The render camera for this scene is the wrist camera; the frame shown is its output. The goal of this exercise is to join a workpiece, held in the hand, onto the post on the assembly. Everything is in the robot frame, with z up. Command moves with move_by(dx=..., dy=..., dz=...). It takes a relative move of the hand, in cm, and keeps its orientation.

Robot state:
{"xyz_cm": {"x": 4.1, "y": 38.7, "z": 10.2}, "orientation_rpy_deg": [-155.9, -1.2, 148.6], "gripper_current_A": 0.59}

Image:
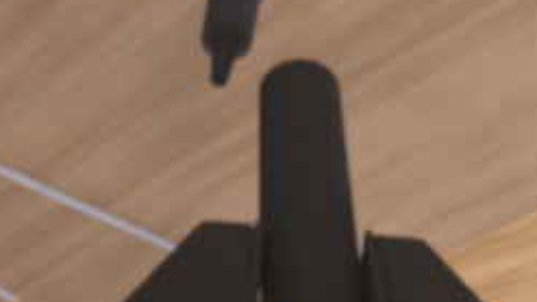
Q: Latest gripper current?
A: 0.59 A
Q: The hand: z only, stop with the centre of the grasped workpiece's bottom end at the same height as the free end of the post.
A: move_by(dx=0.0, dy=0.0, dz=-0.1)
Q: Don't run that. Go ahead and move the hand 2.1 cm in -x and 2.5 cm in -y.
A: move_by(dx=-2.1, dy=-2.5, dz=0.0)
